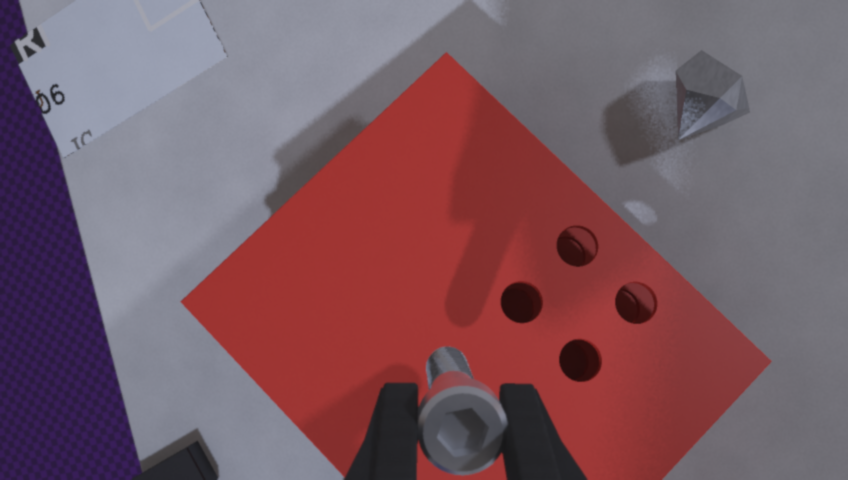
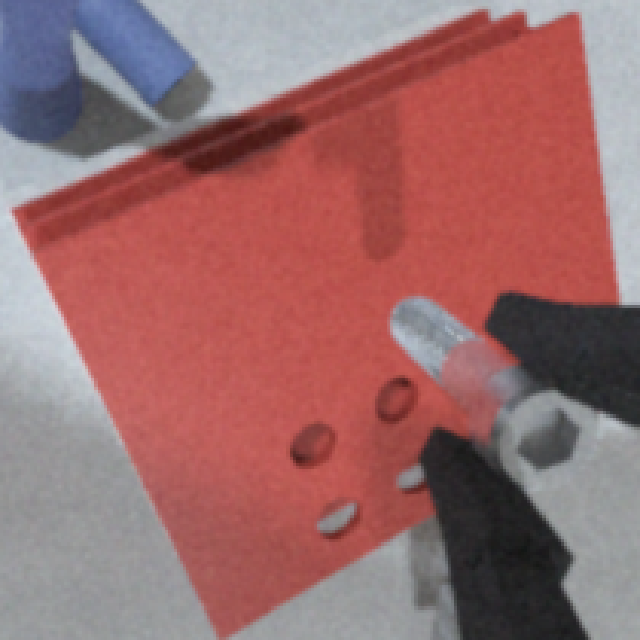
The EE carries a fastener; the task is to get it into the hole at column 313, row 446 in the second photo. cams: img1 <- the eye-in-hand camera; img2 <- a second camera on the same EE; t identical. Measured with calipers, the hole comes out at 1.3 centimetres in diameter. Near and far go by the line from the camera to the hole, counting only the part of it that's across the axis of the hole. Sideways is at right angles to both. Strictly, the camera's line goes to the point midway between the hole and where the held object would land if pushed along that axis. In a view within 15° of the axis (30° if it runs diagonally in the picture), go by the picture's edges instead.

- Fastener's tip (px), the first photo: [446, 366]
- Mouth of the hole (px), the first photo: [580, 360]
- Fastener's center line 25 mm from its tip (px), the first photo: [452, 388]
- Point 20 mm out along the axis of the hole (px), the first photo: [594, 359]
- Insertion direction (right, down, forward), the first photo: [0.00, 0.17, 0.99]
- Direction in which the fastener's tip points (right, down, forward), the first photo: [-0.03, -0.06, 1.00]
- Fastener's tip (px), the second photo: [414, 320]
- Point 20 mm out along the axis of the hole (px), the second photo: [351, 488]
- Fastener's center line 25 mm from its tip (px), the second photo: [458, 359]
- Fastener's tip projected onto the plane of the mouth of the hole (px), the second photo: [375, 295]
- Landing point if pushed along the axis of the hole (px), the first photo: [445, 367]
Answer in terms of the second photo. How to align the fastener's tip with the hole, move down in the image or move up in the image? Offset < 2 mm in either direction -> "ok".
Down
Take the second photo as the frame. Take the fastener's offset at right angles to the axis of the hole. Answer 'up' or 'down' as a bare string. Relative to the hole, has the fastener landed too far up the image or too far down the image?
up
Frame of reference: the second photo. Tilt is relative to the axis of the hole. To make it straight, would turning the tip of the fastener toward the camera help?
Yes
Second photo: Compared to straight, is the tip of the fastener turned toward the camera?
No
